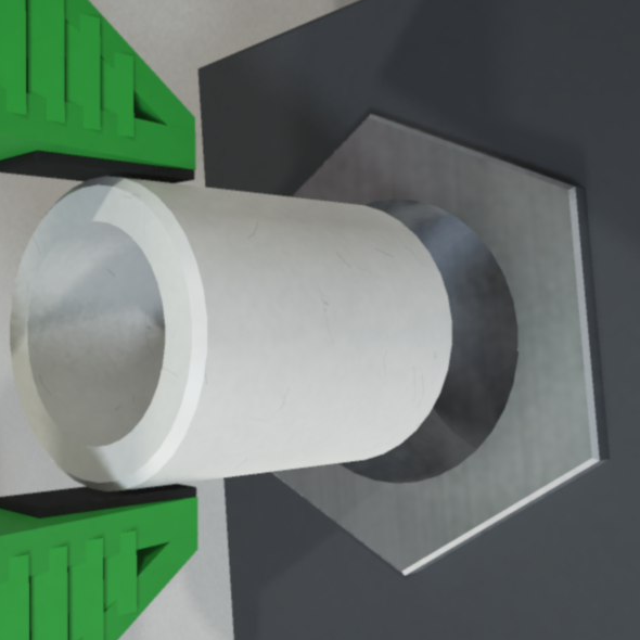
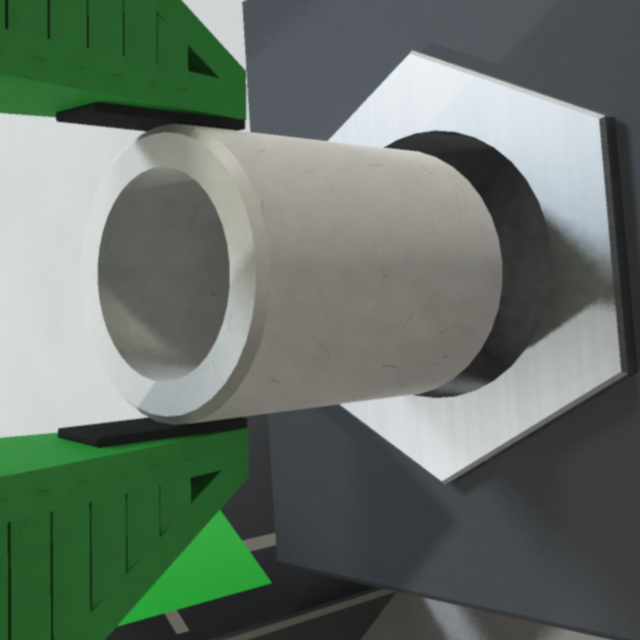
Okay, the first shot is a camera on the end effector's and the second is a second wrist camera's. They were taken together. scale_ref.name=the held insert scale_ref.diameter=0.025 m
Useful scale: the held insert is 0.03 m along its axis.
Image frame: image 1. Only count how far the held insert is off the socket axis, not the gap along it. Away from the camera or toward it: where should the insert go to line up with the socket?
Toward it
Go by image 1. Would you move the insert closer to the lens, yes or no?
Yes
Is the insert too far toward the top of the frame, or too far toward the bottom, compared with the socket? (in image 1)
Too far toward the top
